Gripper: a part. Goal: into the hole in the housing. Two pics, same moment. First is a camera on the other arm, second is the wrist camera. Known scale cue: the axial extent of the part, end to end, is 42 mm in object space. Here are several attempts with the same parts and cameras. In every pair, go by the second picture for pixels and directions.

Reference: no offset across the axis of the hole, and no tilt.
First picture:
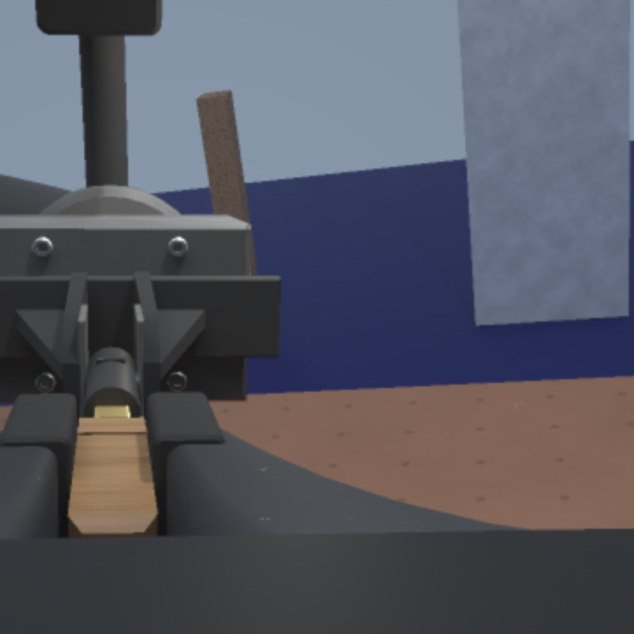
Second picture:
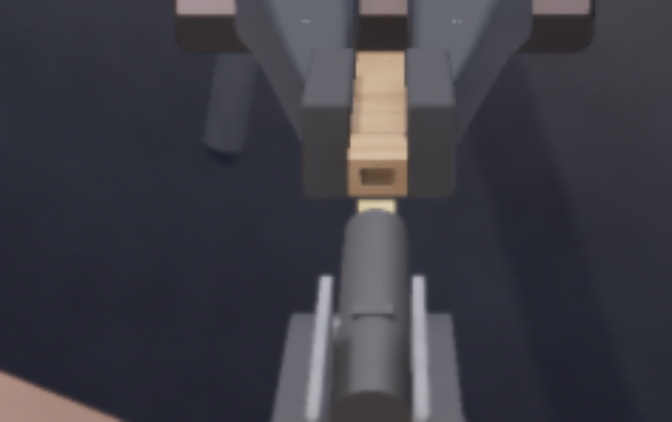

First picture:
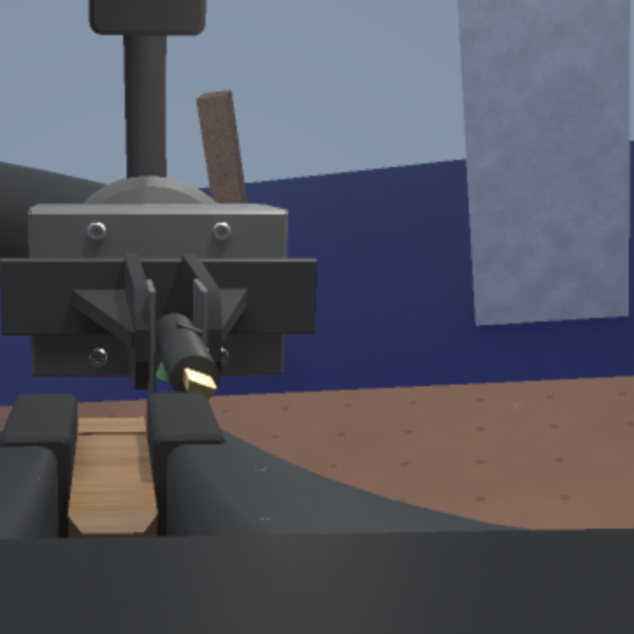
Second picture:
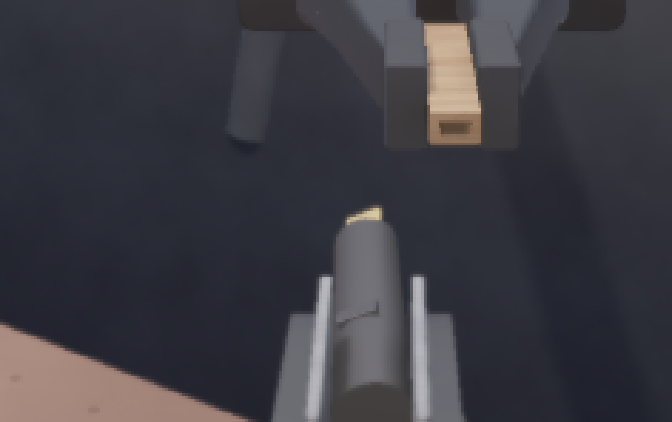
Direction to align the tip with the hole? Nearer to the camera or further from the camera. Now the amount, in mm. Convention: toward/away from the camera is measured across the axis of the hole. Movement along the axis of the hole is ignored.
1.2 mm further
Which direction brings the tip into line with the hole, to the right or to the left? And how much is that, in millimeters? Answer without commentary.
15.0 mm right

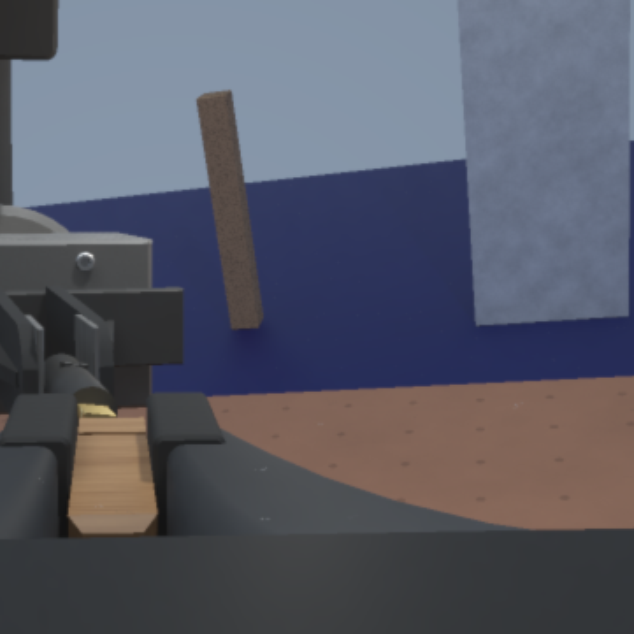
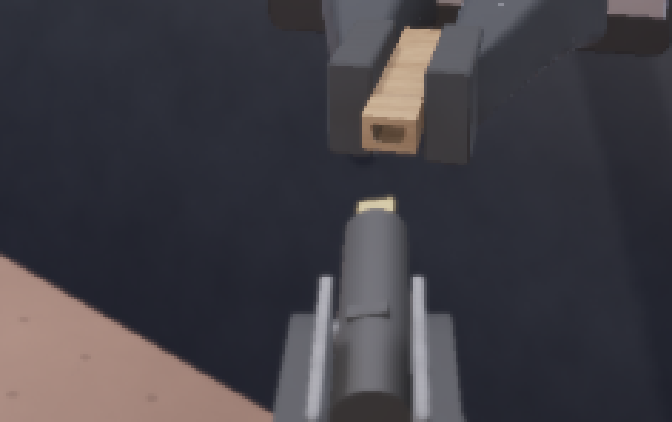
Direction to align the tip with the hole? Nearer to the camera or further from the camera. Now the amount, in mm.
1.2 mm nearer
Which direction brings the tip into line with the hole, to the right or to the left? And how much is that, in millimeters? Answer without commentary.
2.6 mm left

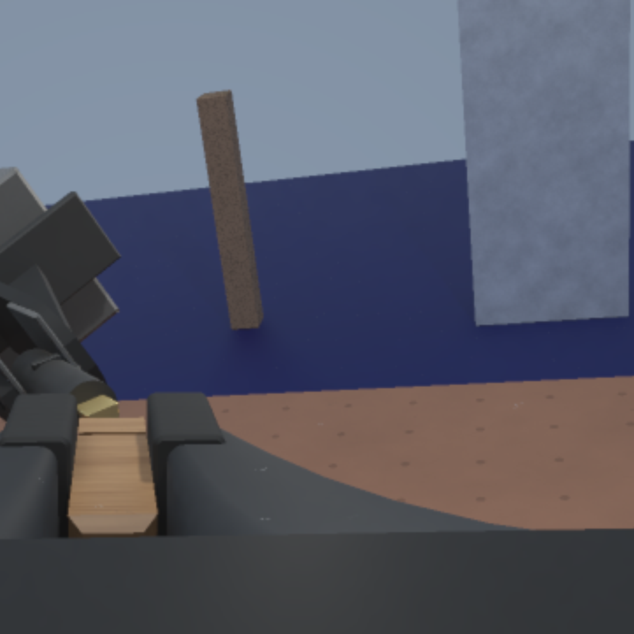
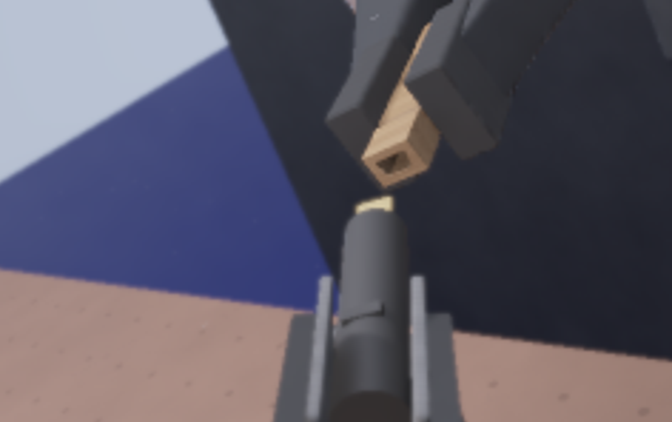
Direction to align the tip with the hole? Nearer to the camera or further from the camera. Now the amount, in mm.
1.2 mm further
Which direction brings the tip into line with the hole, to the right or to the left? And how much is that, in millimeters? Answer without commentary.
0.1 mm left

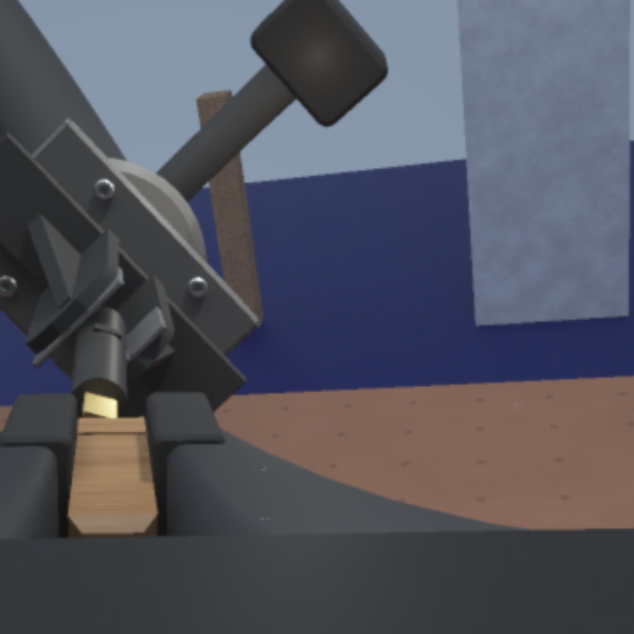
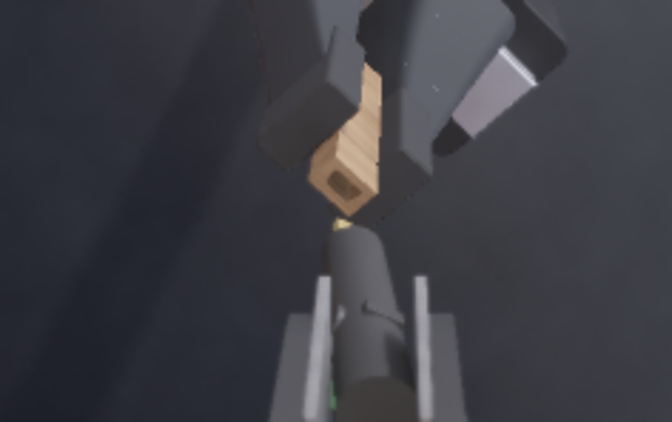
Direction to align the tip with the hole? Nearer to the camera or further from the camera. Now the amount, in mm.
1.2 mm nearer
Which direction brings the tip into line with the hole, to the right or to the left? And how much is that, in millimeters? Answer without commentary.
1.6 mm left
